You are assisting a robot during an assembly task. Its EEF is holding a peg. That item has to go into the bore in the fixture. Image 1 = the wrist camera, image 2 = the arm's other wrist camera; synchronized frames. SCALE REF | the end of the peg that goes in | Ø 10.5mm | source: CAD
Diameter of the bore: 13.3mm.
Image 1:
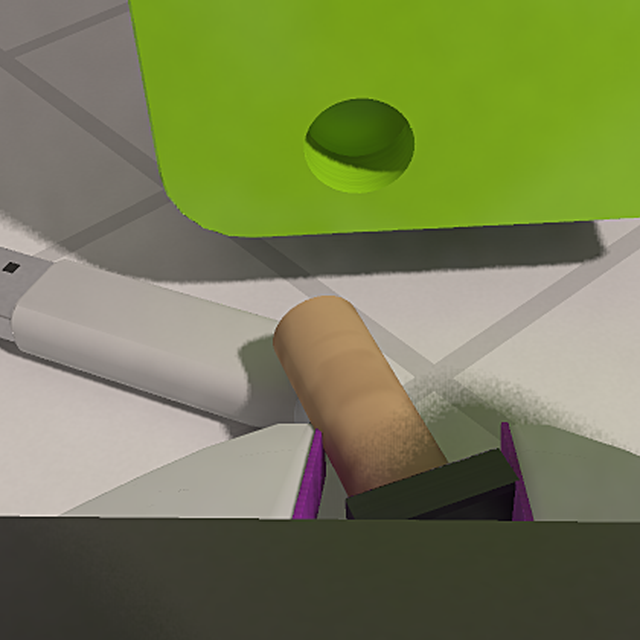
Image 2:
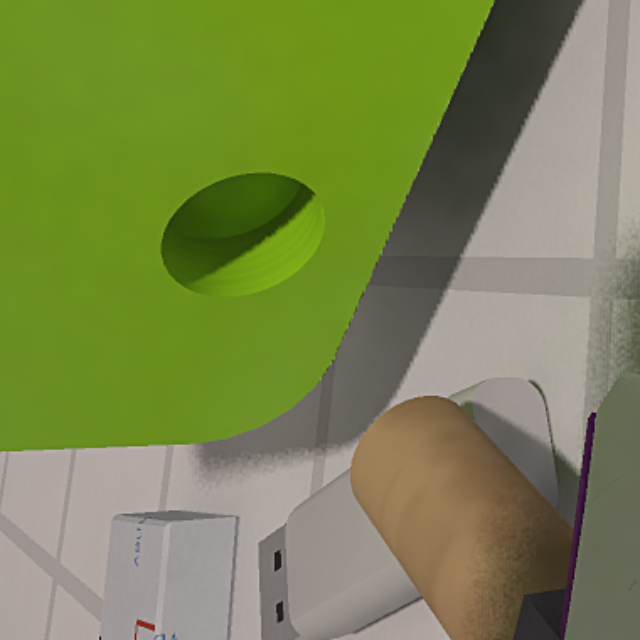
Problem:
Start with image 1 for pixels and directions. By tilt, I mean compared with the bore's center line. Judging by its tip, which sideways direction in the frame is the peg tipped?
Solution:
Left
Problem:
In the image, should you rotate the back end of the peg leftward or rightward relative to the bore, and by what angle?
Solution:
Leftward, 19°
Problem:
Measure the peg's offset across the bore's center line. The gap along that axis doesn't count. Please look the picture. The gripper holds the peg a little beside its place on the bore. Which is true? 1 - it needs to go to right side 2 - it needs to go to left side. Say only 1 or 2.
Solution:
1
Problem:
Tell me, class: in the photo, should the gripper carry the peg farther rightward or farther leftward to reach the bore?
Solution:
It should carry it farther rightward.
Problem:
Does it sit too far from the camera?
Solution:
Yes.
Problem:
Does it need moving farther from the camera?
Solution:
No.
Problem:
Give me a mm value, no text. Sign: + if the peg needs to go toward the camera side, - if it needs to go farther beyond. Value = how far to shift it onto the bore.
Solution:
12
